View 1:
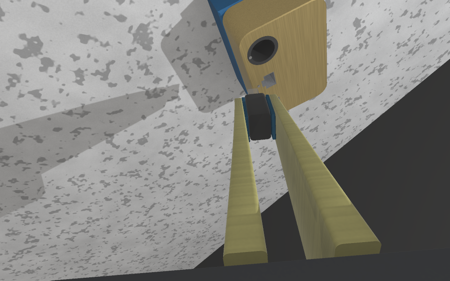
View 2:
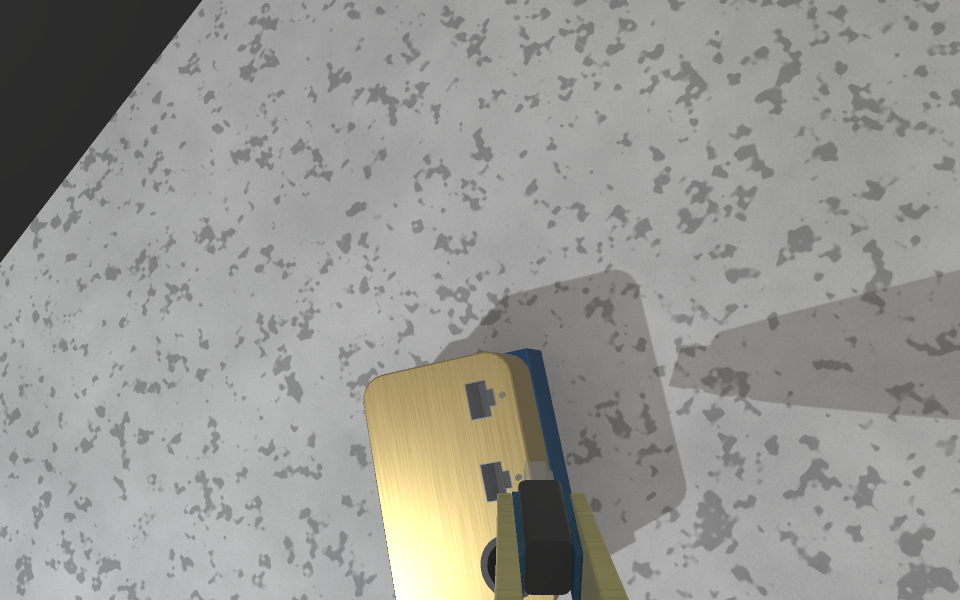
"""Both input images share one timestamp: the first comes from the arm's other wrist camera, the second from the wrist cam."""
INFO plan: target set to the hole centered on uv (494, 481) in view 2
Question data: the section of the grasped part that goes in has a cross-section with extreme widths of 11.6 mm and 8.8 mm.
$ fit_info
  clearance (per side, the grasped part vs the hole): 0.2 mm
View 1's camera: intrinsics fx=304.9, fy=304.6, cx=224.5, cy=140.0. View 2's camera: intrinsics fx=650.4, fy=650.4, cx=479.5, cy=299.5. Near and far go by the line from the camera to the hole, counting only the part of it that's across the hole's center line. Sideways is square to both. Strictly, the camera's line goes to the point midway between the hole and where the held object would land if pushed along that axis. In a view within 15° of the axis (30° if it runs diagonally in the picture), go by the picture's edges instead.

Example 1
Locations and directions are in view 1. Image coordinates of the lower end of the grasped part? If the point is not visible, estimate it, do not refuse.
[253, 96]
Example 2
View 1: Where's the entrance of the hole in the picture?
[270, 80]
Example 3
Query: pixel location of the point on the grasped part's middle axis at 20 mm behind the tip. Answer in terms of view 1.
[256, 109]
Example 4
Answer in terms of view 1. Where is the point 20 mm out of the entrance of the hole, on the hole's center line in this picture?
[283, 100]
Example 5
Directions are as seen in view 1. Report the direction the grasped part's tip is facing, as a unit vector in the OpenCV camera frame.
[-0.01, -0.52, 0.85]
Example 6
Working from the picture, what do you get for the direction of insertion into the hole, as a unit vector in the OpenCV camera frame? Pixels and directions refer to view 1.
[-0.35, -0.75, 0.56]
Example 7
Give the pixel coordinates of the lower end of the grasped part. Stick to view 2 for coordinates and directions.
[534, 476]
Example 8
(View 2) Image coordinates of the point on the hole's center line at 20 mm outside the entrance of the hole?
[475, 492]
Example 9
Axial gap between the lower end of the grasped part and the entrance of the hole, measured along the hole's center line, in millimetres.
6.0 mm
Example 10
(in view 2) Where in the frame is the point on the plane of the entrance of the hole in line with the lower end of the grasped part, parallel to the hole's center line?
[538, 474]
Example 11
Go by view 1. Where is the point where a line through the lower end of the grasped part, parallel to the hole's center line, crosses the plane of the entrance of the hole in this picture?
[249, 90]
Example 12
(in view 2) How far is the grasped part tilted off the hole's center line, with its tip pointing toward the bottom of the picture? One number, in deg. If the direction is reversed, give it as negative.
-23
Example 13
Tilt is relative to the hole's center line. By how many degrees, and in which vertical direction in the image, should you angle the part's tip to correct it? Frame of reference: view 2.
23° down
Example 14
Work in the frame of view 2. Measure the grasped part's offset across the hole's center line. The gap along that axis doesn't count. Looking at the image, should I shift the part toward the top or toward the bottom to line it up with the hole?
Shift it toward the bottom of the image.
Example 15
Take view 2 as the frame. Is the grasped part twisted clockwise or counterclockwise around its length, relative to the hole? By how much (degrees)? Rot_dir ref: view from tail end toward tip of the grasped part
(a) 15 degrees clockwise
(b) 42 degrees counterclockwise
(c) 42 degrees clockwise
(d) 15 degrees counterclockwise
a
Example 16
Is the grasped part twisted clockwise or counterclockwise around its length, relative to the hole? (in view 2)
Clockwise
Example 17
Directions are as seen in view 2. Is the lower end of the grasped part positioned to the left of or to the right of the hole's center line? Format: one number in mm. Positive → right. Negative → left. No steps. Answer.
+15.2
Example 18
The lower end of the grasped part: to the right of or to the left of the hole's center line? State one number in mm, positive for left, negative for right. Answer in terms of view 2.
-15.2
